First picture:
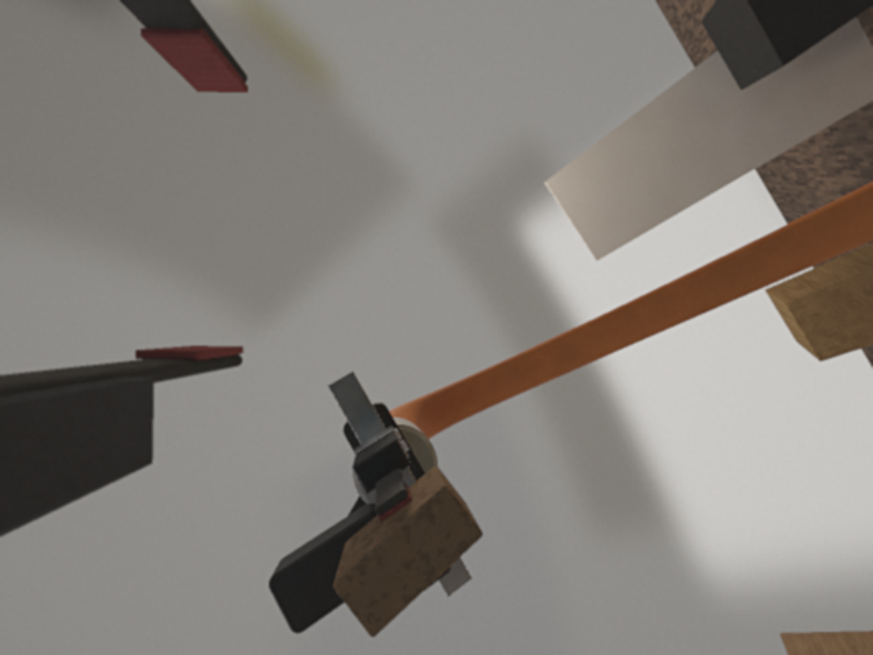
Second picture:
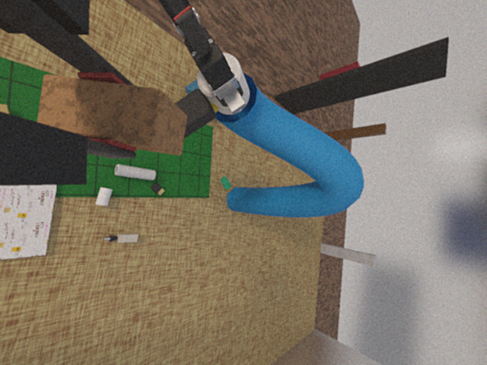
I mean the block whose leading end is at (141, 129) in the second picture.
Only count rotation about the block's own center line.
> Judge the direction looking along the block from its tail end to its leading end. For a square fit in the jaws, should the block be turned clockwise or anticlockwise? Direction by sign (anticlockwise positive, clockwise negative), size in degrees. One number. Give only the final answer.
+8

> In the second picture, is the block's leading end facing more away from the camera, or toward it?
away

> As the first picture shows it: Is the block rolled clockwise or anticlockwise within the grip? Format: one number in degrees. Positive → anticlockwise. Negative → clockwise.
+8

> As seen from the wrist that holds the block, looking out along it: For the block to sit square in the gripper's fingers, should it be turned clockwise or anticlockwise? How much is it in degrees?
anticlockwise, 8°
